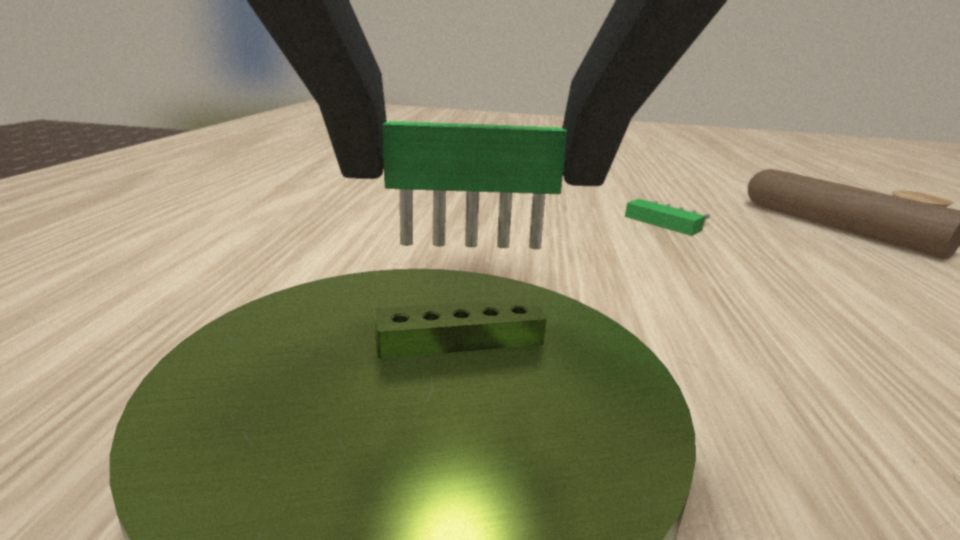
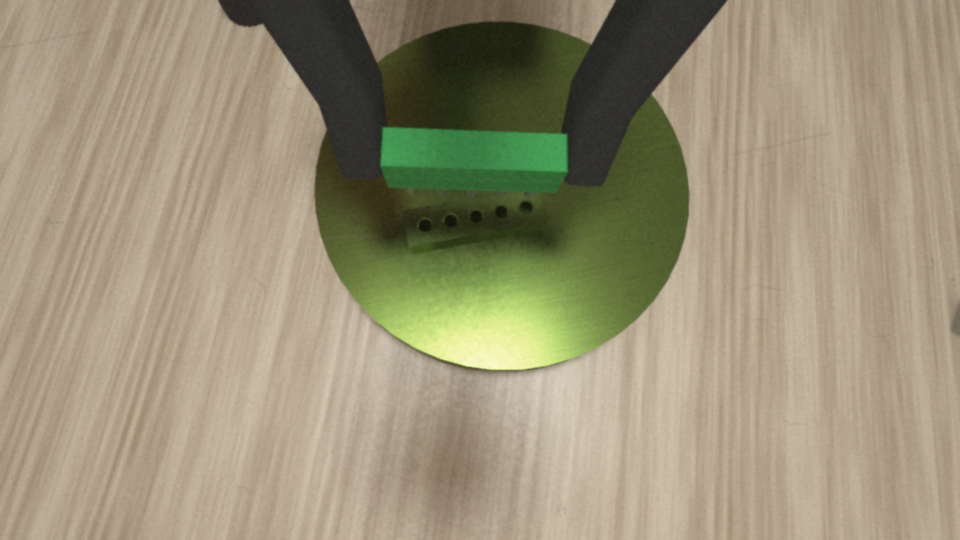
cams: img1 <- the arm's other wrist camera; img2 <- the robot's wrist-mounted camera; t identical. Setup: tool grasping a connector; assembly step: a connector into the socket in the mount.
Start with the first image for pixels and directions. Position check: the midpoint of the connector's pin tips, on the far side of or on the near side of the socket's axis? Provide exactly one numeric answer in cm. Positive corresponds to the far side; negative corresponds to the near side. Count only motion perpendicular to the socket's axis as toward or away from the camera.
0.0

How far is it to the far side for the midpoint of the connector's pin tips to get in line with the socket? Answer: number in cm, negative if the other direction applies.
0.0

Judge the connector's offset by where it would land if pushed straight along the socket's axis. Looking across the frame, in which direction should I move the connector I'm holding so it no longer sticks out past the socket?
To the left.

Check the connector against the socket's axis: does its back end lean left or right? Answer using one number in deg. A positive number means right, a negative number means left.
-1

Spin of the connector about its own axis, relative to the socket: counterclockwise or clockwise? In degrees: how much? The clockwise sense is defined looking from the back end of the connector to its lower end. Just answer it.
Clockwise, 12 degrees

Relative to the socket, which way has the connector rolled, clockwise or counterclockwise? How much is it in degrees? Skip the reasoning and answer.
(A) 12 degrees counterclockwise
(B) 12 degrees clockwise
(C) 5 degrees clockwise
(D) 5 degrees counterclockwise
B

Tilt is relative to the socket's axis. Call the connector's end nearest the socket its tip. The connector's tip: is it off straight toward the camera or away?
Toward, by 4°.

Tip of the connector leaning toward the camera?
Yes
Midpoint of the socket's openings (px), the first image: x=461, y=313
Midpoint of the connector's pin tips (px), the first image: x=471, y=245
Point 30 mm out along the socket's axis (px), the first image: x=466, y=203
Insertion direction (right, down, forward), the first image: [-0.05, 0.91, 0.40]
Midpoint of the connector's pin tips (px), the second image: x=471, y=192
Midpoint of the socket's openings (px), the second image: x=476, y=215
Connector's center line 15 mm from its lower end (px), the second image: x=473, y=172
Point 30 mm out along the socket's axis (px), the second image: x=478, y=173
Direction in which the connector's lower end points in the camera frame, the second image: [-0.04, 0.18, 0.98]
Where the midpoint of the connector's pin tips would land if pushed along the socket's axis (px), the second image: x=470, y=216
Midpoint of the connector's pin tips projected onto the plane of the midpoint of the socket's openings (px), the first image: x=467, y=313
